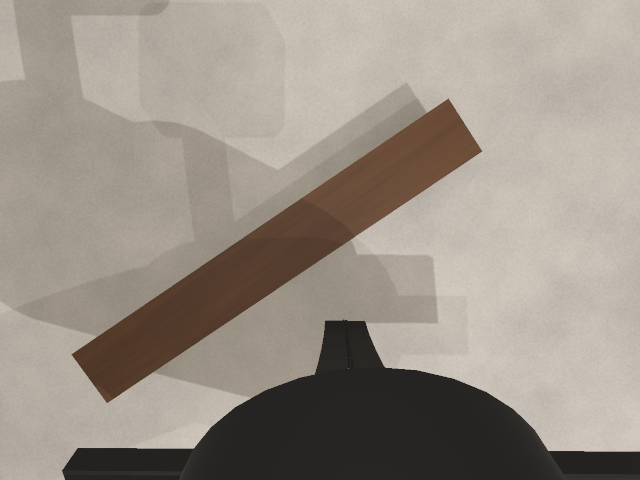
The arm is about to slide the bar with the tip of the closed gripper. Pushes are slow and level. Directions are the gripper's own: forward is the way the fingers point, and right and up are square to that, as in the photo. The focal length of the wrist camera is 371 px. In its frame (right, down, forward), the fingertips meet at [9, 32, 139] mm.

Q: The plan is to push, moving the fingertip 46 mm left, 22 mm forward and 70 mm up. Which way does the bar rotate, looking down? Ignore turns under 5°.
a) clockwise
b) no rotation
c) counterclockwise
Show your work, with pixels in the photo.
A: The push goes from [344, 325] to [219, 124].
In the photo, it goes mostly up.
The center of mass is at [277, 251].
The push's line passes right of the center of mass.
Pushing up, right of the center of mass, turns it counterclockwise.
Answer: c
